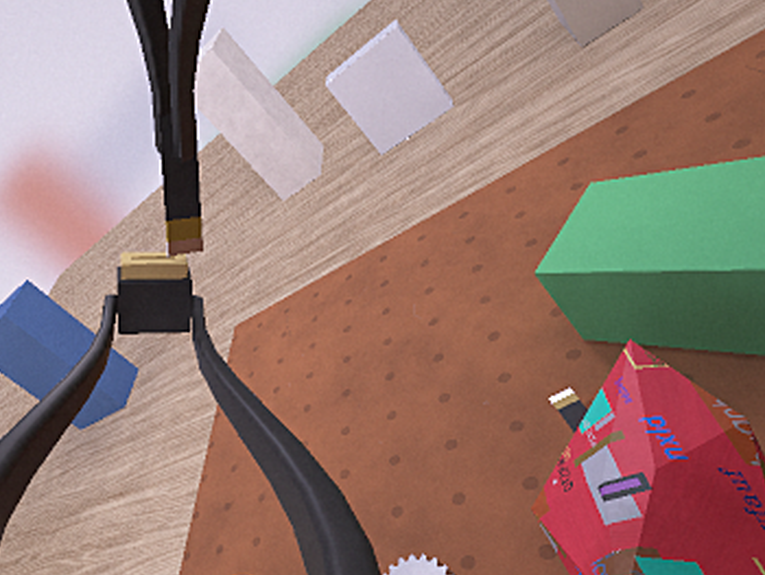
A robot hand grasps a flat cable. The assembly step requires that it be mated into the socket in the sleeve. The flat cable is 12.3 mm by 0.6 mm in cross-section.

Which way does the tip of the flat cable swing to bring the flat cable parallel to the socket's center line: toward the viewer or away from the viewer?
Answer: Away
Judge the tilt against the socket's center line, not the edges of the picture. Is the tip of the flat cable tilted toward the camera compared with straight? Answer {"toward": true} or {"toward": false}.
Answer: {"toward": true}
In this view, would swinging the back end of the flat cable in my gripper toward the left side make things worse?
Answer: Yes
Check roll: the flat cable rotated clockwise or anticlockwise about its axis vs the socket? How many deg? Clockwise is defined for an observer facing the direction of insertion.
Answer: 29.4° anticlockwise
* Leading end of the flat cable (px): (185, 253)
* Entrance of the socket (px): (153, 257)
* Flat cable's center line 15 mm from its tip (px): (182, 201)
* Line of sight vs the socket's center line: 63.2°
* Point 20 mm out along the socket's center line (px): (154, 191)
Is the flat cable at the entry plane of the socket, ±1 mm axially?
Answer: Yes
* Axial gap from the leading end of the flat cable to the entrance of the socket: 1.0 mm
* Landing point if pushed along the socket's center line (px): (185, 256)
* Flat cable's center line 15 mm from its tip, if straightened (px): (188, 204)
